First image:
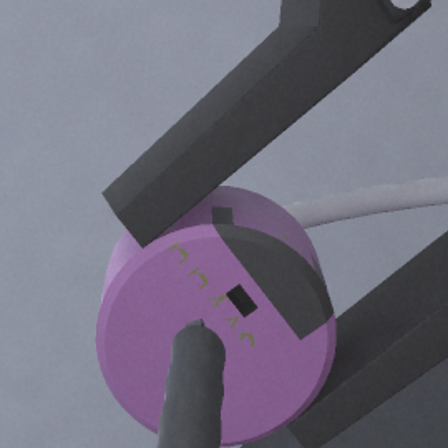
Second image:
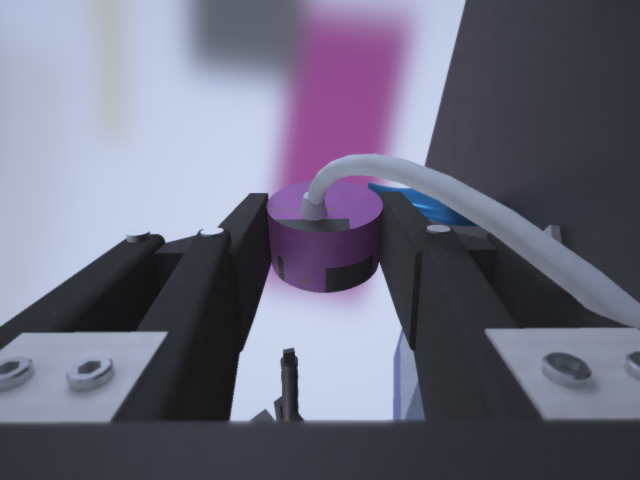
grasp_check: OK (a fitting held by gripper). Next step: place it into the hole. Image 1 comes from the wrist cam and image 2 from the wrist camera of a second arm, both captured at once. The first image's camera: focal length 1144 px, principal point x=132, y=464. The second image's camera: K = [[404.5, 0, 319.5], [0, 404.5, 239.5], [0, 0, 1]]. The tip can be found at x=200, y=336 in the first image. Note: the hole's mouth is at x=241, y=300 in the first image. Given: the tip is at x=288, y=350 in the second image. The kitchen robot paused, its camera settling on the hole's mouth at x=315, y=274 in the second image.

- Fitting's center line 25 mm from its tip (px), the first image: x=189, y=431
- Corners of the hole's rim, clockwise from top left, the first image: x=225, y=293, x=239, y=283, x=258, y=307, x=244, y=318
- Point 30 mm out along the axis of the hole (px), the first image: x=251, y=388
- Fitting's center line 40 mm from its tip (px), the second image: x=290, y=415
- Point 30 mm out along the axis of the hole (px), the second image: x=317, y=342
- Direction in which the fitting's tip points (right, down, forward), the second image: [0.02, -0.84, -0.55]
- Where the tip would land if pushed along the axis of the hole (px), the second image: x=282, y=275
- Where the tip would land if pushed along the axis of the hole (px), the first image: x=198, y=244
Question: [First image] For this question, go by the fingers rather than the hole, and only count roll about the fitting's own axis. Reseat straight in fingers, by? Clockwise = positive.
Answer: +23°
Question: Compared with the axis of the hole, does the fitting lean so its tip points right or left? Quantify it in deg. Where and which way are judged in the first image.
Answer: Right, 3°
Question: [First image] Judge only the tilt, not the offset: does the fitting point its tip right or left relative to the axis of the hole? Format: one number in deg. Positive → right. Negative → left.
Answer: 3
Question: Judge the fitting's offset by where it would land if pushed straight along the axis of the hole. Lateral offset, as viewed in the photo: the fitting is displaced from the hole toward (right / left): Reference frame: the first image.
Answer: Left
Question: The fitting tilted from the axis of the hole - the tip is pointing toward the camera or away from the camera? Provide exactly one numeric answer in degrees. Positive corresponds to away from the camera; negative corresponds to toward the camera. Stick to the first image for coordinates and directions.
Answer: 1
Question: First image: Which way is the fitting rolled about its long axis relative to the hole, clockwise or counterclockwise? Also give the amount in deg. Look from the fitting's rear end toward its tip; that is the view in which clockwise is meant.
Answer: Clockwise, 16°
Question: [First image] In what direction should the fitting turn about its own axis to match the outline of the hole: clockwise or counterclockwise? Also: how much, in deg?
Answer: Counterclockwise, 16°
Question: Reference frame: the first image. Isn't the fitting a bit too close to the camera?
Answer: Yes
